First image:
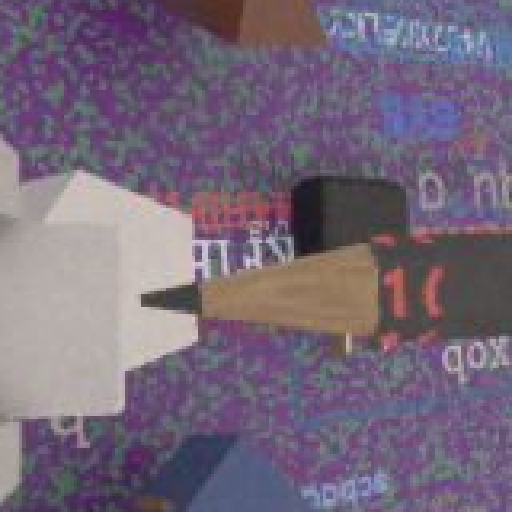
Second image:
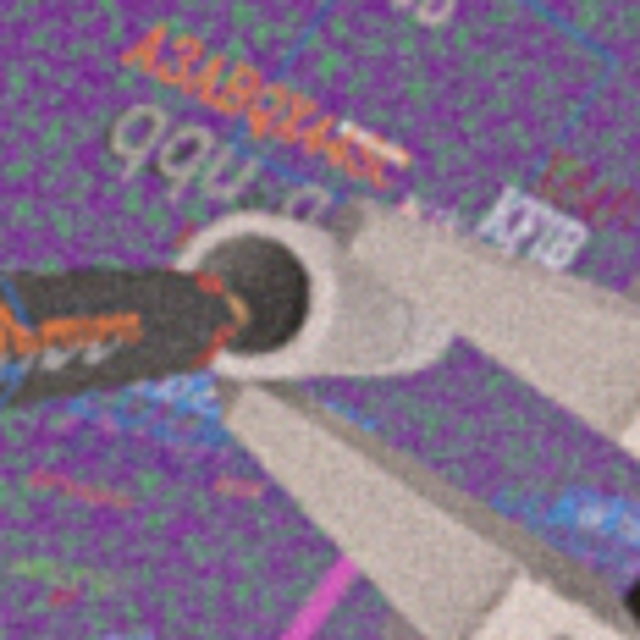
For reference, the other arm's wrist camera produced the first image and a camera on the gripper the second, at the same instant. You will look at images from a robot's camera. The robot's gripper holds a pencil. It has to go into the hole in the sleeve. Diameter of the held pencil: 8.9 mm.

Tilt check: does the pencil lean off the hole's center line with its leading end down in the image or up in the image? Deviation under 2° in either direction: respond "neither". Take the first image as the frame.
Down
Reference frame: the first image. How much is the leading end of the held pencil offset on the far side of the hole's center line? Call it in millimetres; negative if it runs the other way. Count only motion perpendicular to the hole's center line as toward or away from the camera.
-0.7
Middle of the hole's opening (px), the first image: (122, 319)
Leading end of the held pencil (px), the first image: (140, 300)
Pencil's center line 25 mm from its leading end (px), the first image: (457, 286)
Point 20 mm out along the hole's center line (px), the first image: (381, 318)
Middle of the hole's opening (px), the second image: (250, 295)
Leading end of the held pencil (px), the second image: (244, 312)
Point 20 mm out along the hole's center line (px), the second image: (186, 287)
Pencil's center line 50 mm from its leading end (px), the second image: (27, 335)
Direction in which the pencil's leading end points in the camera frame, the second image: [0.03, -0.06, 1.00]
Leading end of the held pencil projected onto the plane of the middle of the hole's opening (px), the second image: (247, 313)
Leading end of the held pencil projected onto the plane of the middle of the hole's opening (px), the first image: (123, 300)
